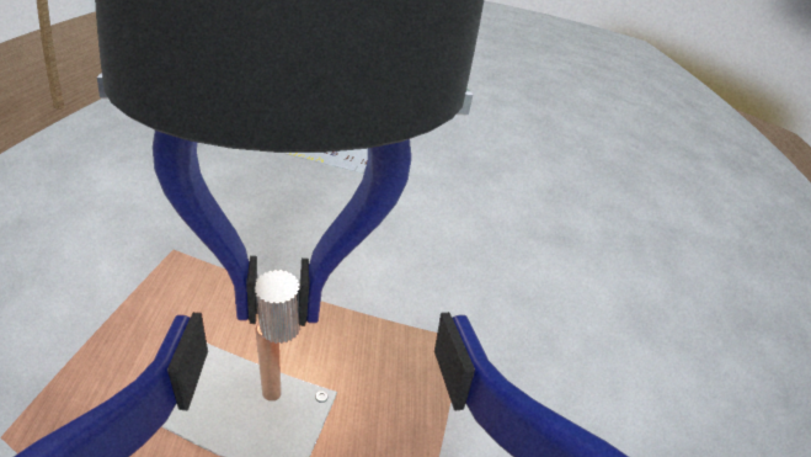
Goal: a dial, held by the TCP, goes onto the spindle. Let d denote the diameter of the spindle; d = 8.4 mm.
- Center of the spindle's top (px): [267, 328]
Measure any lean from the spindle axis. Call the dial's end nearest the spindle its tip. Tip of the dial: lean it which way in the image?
Left
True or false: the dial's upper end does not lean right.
true
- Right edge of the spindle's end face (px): [276, 328]
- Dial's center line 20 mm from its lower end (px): [276, 289]
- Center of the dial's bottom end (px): [280, 327]
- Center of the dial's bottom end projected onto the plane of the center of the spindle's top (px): [280, 328]
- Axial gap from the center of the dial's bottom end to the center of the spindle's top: 0 mm
